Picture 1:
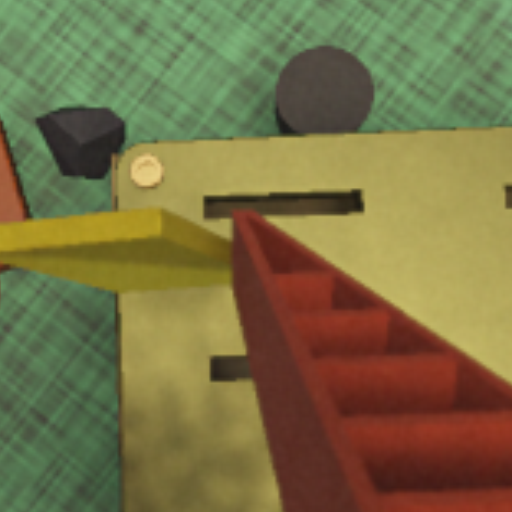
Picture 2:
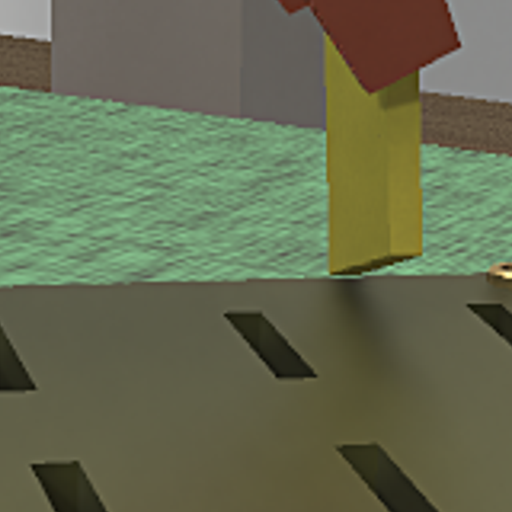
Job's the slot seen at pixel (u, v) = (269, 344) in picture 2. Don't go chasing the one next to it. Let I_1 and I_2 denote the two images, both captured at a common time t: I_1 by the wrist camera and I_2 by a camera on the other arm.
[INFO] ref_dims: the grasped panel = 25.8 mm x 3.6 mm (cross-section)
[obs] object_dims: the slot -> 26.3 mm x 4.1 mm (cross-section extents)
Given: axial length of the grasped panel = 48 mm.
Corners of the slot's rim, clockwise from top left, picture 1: (209, 356), (372, 351), (373, 377), (210, 381)
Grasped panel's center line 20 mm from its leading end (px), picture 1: (147, 260)
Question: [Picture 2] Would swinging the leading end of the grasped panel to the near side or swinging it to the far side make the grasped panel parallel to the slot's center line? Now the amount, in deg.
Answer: 19 degrees to the far side
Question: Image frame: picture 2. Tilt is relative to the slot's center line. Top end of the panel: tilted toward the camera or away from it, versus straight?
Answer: Away
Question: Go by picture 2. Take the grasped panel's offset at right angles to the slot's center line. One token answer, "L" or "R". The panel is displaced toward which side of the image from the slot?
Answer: R
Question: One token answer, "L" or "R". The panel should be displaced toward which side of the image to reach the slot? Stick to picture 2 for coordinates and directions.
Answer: L
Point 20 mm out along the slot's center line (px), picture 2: (273, 159)
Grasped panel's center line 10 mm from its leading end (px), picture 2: (372, 178)
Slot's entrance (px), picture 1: (290, 366)
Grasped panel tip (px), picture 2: (374, 266)
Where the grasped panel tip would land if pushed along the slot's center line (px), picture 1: (193, 279)
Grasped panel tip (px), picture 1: (192, 276)
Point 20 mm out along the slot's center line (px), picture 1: (301, 364)
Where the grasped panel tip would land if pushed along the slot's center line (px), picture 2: (373, 302)
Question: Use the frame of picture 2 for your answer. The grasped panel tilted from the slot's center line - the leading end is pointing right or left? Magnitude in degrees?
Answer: 2 degrees right
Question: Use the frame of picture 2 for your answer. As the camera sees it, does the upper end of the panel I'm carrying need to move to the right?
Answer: Yes
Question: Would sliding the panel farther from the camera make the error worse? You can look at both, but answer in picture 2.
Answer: Yes
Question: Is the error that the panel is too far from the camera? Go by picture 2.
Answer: Yes
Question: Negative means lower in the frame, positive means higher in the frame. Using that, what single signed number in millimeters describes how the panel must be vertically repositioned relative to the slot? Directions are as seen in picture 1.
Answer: -14.5 mm
